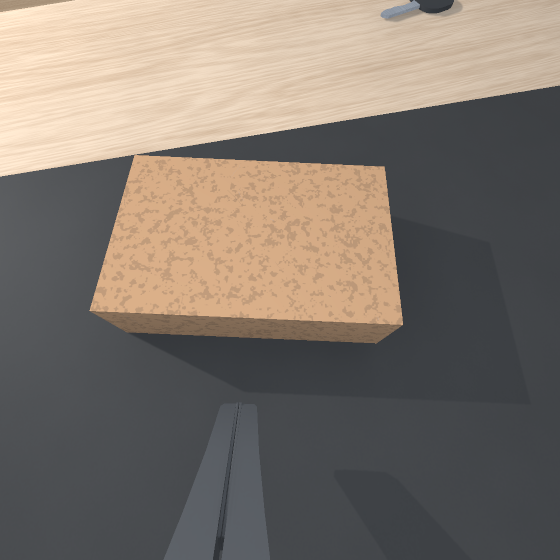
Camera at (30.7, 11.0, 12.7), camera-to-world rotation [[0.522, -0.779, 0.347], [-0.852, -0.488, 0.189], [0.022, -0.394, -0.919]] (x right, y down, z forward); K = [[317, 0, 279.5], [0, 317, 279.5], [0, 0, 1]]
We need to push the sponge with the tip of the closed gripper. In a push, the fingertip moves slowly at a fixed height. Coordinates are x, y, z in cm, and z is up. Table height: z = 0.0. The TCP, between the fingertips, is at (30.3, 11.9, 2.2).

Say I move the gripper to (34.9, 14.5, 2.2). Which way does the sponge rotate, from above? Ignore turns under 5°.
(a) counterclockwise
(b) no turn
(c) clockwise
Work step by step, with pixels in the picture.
The push goes from (239, 409) to (251, 254).
In the picture, it goes mostly up.
The center of mass is at (255, 249). Projected to the push's height, it's at (254, 238).
The push's line passes through the center of mass.
Pushing up, through the center of mass, slides it with almost no turn.
Answer: b

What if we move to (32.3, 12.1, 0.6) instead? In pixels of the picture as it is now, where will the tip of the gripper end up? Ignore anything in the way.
(269, 356)

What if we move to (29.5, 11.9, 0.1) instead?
(233, 430)
